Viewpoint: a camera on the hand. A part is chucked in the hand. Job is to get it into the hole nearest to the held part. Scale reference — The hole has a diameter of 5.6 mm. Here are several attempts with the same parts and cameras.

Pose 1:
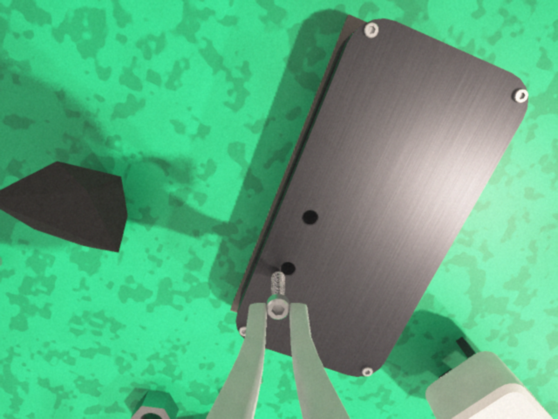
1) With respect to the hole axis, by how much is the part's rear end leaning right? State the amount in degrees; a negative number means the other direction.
0
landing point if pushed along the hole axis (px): x=278, y=273

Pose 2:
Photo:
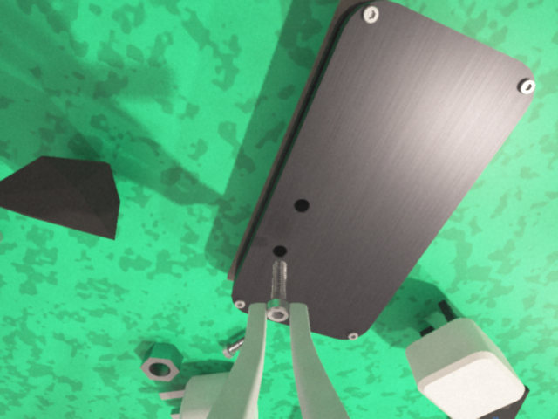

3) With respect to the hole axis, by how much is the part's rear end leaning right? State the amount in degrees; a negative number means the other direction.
-2
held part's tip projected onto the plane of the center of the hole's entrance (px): x=279, y=247

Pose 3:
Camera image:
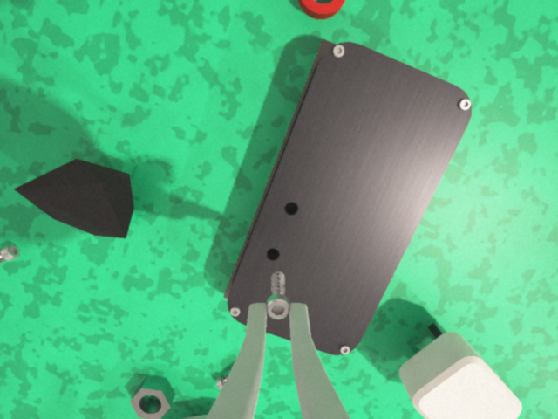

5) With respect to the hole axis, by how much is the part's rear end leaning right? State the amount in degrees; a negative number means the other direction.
0
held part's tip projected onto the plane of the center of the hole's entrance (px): x=277, y=254

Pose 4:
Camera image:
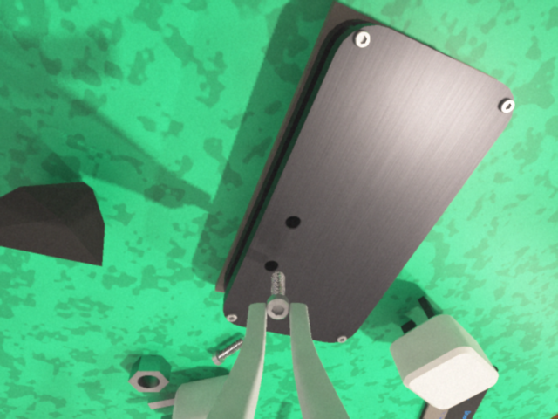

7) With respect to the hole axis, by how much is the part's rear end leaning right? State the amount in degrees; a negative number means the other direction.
-4
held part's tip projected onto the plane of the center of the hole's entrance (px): x=276, y=262
